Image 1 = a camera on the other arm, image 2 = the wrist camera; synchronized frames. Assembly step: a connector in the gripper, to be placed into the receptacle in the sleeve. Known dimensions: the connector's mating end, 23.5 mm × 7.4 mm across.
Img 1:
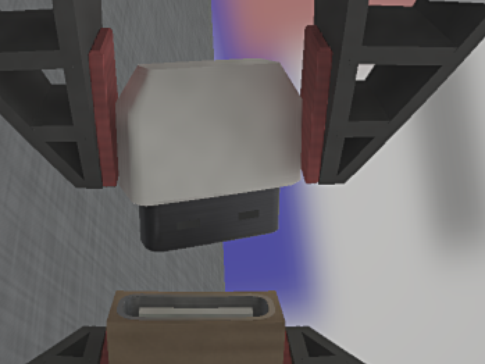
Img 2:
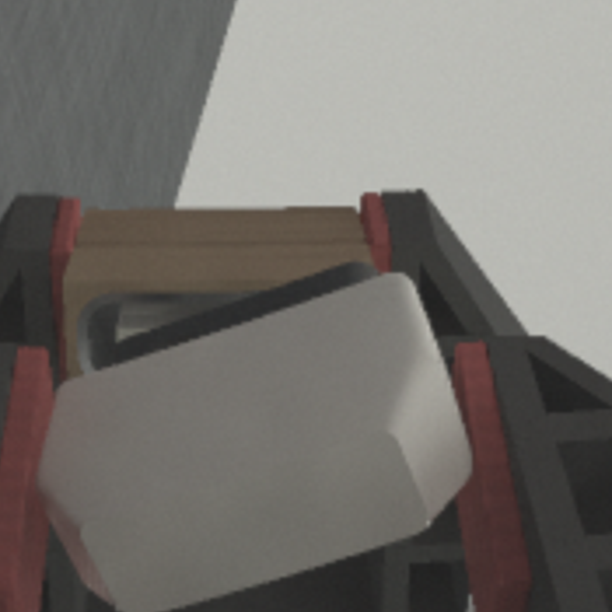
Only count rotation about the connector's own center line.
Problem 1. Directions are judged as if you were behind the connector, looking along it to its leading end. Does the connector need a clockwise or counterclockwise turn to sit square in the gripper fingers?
Clockwise
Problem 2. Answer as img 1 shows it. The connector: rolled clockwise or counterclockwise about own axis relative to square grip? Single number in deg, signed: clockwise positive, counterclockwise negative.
-20.2
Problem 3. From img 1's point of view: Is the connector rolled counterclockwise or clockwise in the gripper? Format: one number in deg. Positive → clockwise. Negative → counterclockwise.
-20.2
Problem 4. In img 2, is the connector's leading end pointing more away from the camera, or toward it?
Away
